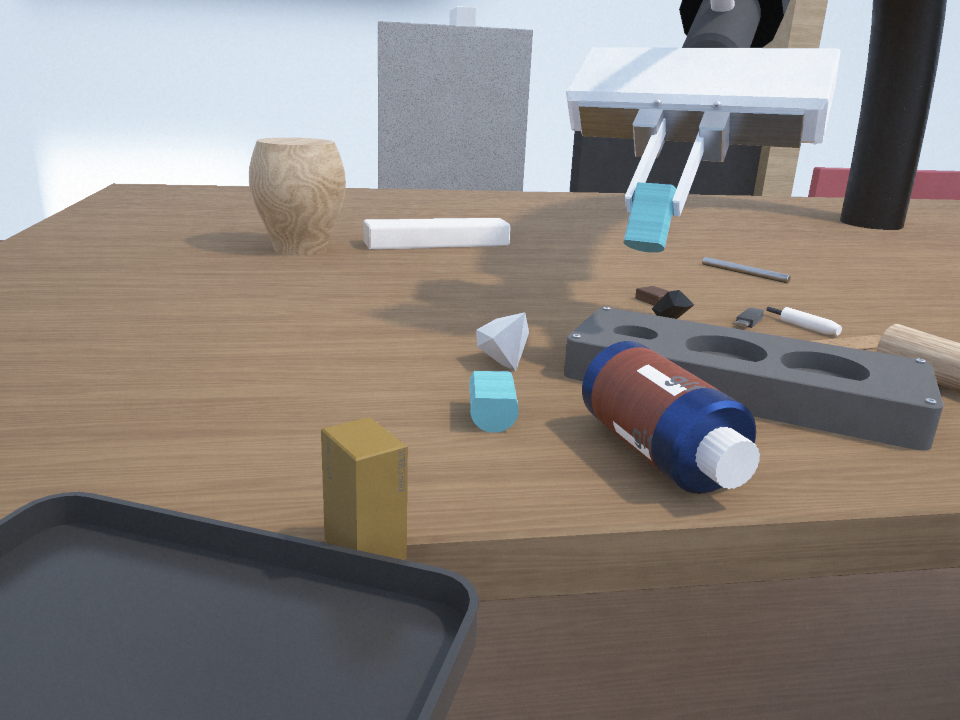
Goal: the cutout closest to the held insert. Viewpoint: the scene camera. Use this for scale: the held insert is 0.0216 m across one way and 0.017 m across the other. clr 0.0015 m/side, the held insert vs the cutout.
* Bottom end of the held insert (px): (643, 245)
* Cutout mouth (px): (635, 332)
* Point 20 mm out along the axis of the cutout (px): (639, 297)
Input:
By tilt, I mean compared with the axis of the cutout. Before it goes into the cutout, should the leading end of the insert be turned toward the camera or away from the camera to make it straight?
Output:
away
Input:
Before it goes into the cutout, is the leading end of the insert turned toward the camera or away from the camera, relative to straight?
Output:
toward
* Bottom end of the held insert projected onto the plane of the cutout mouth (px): (633, 332)
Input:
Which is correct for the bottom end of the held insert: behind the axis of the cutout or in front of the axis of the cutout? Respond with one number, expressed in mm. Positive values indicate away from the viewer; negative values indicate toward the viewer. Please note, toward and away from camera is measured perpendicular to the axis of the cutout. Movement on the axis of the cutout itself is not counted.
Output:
0
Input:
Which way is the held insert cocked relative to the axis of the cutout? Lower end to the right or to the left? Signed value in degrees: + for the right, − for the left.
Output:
-5
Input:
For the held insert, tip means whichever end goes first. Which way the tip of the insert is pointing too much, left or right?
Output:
It points too much to the left.
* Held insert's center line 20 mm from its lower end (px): (651, 209)
